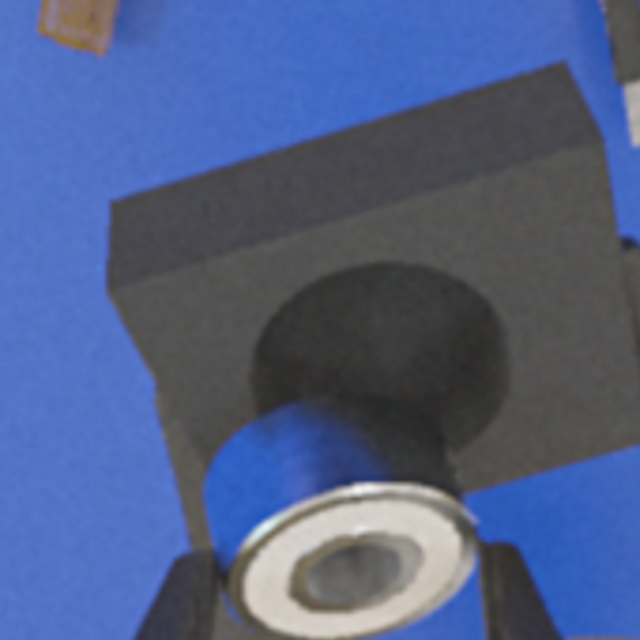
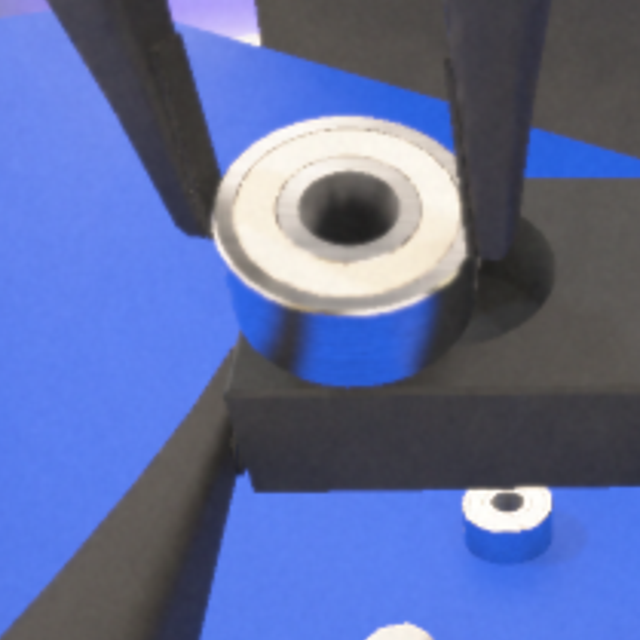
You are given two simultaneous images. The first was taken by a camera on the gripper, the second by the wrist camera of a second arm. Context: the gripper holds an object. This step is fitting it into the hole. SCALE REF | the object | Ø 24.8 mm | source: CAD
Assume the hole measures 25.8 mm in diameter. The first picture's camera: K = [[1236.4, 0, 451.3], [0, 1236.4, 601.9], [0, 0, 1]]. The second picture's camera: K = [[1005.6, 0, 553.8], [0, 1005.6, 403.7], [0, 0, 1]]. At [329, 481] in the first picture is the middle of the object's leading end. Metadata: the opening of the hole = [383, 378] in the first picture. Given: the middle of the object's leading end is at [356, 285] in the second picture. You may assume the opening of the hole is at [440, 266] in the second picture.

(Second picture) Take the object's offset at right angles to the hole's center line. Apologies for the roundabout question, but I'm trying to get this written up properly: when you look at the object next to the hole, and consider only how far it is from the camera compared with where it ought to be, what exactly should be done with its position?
Move it farther from the camera
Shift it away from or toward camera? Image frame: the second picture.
Away
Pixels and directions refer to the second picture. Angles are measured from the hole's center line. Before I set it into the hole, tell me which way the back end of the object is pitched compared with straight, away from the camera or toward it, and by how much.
Toward the camera by 10.4°
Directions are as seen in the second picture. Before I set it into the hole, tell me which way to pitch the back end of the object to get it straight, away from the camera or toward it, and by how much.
Away from the camera by 10.4°
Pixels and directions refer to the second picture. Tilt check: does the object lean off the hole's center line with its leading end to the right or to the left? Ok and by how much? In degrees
Left, 3.1°
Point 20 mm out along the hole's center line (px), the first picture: [410, 519]
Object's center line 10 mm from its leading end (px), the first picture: [351, 560]
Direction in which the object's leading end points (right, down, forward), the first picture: [-0.27, -0.80, 0.53]
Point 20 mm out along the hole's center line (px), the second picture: [429, 107]
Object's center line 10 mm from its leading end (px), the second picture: [350, 219]
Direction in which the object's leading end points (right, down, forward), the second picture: [-0.11, 0.53, 0.84]
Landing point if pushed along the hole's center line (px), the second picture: [360, 313]
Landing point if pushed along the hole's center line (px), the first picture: [325, 456]
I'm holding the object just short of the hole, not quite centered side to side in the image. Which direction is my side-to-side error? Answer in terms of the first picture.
Leftward.
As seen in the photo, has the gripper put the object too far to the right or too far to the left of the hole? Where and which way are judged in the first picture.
It has put it too far to the left.
